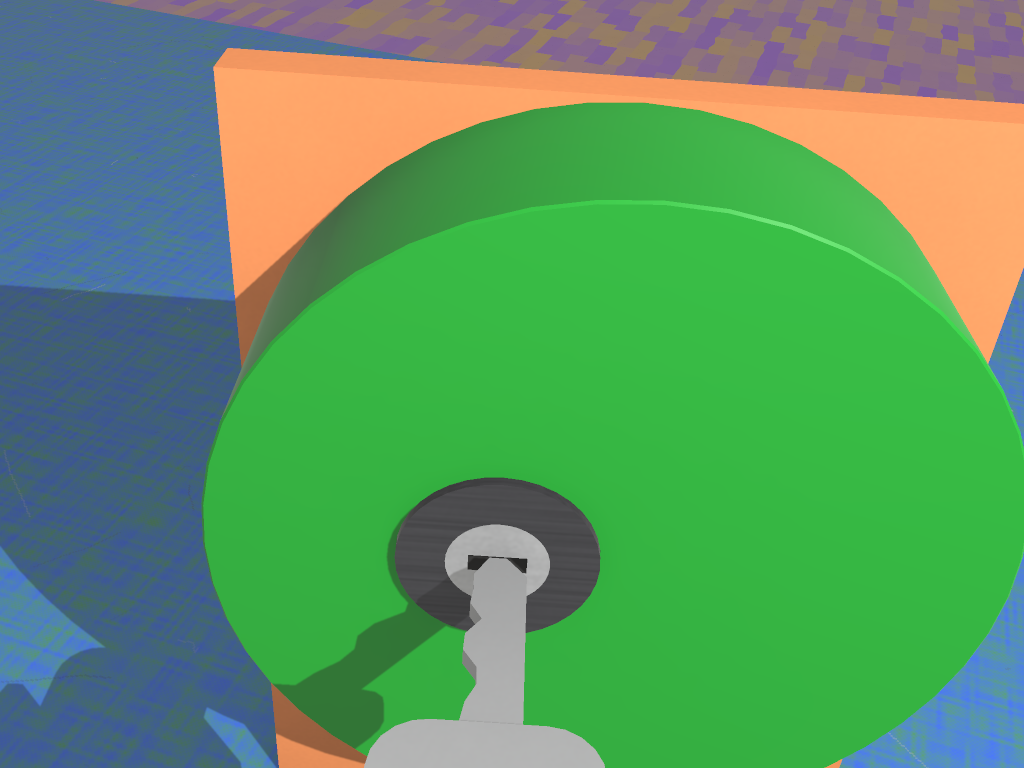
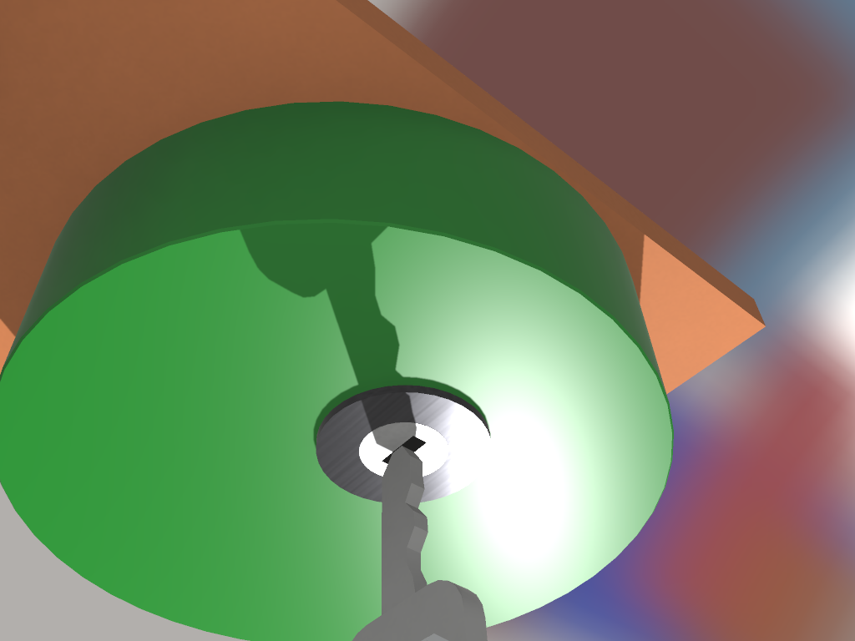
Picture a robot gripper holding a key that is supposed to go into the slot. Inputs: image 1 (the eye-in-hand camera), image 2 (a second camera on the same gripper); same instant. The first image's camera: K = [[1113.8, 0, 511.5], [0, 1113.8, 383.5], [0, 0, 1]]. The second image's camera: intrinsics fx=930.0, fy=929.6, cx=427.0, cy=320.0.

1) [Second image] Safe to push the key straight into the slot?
Yes. It's lined up and straight, so slide it straight in.
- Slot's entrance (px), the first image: (497, 564)
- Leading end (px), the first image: (497, 565)
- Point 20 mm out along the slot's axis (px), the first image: (490, 690)
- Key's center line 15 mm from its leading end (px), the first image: (492, 657)
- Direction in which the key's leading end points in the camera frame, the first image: [0.03, -0.57, 0.82]
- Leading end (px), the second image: (403, 452)
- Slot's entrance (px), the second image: (403, 451)
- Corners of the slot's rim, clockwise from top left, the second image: (381, 460), (413, 435), (426, 442), (394, 467)
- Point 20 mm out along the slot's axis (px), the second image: (406, 570)
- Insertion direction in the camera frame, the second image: [-0.03, -0.68, 0.73]
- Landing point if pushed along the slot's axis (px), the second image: (403, 451)
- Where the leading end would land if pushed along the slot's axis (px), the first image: (497, 564)
